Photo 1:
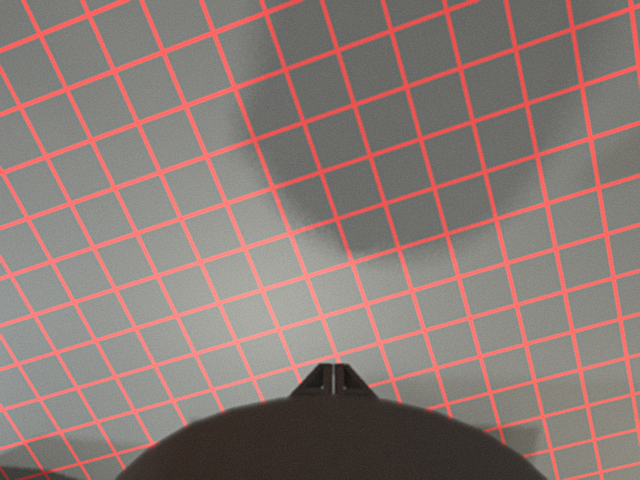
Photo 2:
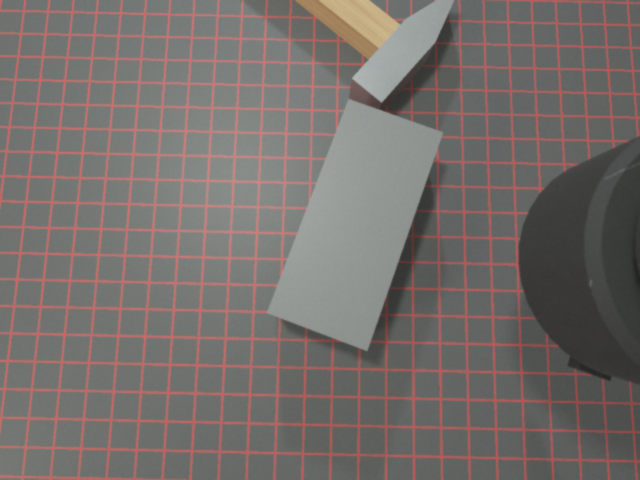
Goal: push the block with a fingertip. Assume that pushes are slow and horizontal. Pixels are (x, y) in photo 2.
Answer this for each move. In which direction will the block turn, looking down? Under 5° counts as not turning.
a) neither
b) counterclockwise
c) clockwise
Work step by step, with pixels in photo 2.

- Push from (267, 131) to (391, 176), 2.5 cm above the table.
Center of mass: (354, 225)
Looking along the push, its line passes 3.5 cm left of the center of mass.
Pushing on the left turns it clockwise.
Answer: c
